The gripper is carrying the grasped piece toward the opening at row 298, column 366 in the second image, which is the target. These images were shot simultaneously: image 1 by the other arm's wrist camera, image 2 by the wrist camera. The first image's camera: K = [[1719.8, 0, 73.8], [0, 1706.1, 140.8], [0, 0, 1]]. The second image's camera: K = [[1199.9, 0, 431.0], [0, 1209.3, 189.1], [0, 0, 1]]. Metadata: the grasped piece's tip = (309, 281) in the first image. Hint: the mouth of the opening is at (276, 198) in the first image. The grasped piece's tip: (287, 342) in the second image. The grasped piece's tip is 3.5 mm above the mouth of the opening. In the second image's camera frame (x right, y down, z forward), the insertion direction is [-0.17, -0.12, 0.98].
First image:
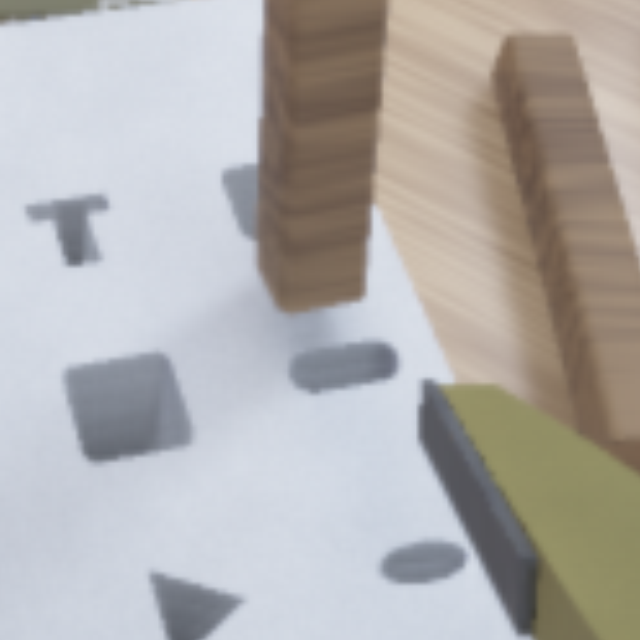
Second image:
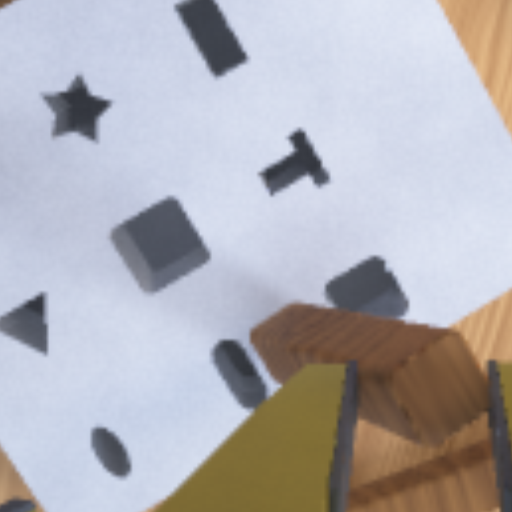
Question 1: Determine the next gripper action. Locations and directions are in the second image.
Tilt the grasped piece's back end 12° to the left and 9° toward the bottom of the picture, pivoting on its tip. Move the grasped piece 14 mm to the right and 6 mm toward the top of the picture. Then guide it straight in.
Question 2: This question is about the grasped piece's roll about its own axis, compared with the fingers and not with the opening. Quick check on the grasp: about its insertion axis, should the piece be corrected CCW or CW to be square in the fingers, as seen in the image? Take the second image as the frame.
CW
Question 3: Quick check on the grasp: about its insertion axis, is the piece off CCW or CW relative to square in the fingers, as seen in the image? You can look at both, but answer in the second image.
CCW
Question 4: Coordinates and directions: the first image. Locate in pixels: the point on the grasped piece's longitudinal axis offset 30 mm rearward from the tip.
(321, 67)
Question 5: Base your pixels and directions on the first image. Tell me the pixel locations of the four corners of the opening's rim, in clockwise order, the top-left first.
(216, 169), (307, 154), (338, 228), (245, 244)
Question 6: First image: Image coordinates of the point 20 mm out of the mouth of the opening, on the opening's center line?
(302, 91)
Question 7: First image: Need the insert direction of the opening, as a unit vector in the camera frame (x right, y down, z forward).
[-0.05, 0.64, 0.77]
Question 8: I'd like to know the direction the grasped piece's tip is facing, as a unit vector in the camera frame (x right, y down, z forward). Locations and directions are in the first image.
[0.04, 0.81, 0.59]
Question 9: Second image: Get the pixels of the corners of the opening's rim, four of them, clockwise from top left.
(319, 287), (379, 251), (413, 310), (354, 346)
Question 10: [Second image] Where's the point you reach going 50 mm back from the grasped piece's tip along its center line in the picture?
(388, 372)
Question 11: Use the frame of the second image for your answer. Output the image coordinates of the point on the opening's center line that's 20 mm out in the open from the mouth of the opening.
(381, 325)
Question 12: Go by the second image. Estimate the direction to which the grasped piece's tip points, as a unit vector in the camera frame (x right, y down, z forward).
[-0.37, 0.04, 0.93]
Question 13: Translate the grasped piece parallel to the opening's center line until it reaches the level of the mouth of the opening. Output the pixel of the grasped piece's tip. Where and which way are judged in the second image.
(286, 337)
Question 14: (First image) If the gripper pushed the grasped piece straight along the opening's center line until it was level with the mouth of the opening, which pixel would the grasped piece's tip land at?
(304, 298)
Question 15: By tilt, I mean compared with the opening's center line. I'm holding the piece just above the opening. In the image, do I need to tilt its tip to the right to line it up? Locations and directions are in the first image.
No
